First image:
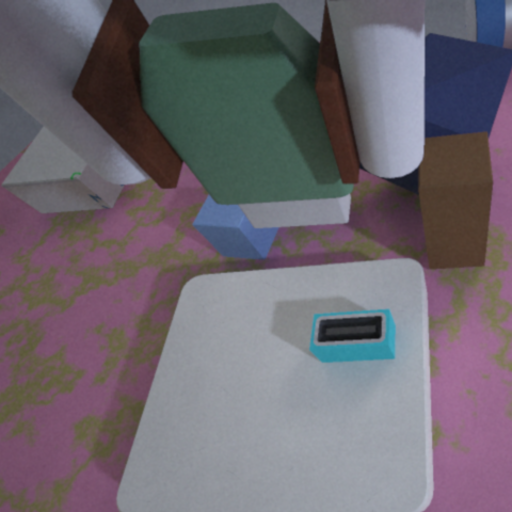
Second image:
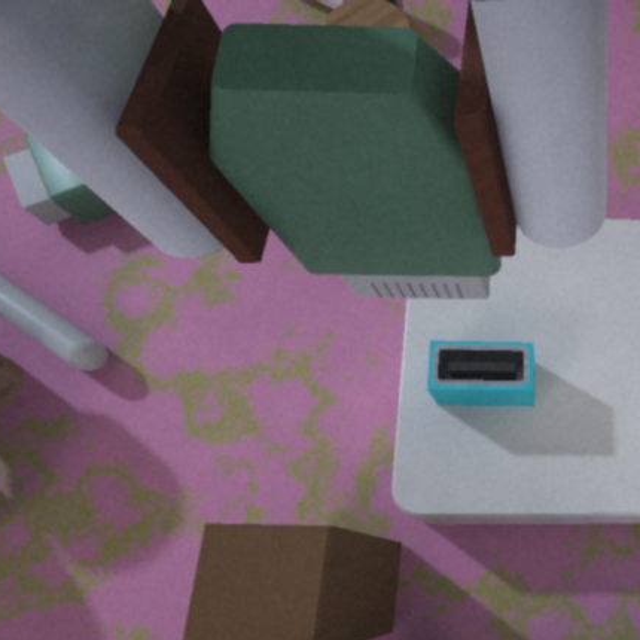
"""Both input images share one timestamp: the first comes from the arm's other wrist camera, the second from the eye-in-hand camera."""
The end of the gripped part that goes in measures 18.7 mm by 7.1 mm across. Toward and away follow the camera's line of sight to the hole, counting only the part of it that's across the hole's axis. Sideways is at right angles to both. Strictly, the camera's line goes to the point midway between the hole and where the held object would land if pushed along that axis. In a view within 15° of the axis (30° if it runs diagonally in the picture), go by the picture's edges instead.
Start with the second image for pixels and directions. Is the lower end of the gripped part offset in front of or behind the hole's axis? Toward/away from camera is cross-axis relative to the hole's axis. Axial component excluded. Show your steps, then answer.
The second image: bottom at [424, 277], hole at [481, 365]
The first image: bottom at [303, 212], hole at [349, 329]
Let g be the gap along the axis, d the offset away from the second image's camera, and s the offset to the right in the second image
s ≈ -3.9 mm
In the second image it looks 13.9 mm out along the axis: 0.43 g + 0.9 d + 0.03 s = 13.9
In the first image it looks 24.1 mm out along the axis: 0.51 g - 0.84 d + 0.17 s = 24.1
Solving: g = 41.5 mm, d = -4.3 mm
=> in front
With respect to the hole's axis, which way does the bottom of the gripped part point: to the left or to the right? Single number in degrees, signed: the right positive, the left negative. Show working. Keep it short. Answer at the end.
Bottom at [424, 277]
30 mm back along its center line: [321, 68]
If it were straight, that would be at [336, 68]
The difference has a component of 13.7 px to the left
At about 12.17 px/mm, that's 13.7 / 12.17 = 1.1 mm
Its rear end leans asin(1.1 / 30) = 2° that way, so its bottom points to the right
=> 2
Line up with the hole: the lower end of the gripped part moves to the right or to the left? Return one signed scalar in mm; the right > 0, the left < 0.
3.9
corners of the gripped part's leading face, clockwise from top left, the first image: [260, 202], [351, 196], [348, 223], [253, 229]
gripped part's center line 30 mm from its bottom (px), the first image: [214, 32]
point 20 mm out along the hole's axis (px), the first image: [327, 293]
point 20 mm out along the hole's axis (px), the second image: [466, 320]
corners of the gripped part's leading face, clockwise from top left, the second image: [361, 254], [491, 256], [489, 300], [355, 298]
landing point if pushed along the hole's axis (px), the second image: [470, 386]
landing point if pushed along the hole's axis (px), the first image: [357, 312]
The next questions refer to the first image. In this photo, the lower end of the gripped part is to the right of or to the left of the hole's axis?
right
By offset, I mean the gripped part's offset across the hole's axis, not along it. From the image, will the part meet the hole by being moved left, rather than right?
Yes
